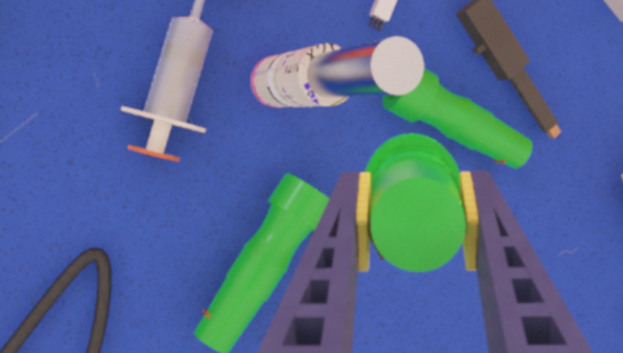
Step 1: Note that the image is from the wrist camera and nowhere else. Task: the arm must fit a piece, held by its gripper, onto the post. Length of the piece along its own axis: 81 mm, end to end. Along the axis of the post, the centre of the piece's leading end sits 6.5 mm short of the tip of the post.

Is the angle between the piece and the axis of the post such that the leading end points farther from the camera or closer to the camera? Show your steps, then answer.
Leading end at (411, 179)
50 mm back along its center line: (414, 202)
If it were straight, that would be at (504, 197)
The difference has a component of 79.9 px closer to the camera
At about 3.79 px/mm, that's 79.9 / 3.79 = 21.1 mm
Its rear end leans asin(21.1 / 50) = 25° that way, so its leading end points farther from the camera
So: Farther
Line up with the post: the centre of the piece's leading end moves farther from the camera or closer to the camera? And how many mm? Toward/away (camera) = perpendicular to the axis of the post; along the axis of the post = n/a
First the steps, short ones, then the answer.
Leading end at (411, 179), post at (397, 65)
Gap along the axis ≈ 6.5 mm
Pushed straight on, it lands at (401, 177)
Its miss has a component of 8.0 px farther from the camera
Scale that way ≈ 2.99 px/mm
Offset = 8.0 / 2.99 = 2.7 mm
So: Closer, 2.7 mm
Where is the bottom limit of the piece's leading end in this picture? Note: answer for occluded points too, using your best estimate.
(409, 224)
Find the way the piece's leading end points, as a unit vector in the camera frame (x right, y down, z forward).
[0.02, 0.00, 1.00]
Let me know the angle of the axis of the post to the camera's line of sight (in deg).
25°
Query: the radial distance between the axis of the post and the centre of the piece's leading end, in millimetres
33.8 mm
